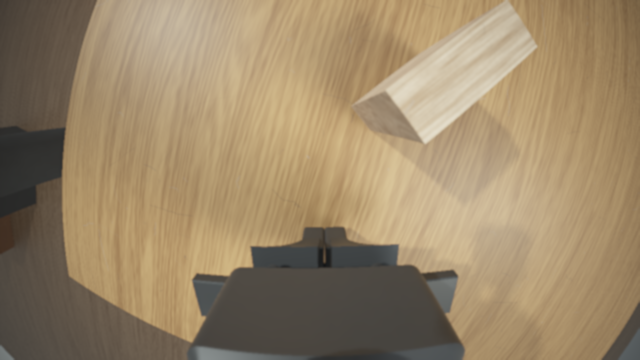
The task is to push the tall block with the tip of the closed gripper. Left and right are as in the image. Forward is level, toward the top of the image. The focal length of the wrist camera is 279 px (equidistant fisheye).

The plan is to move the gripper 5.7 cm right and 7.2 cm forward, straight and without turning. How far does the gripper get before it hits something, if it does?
About 4.7 cm
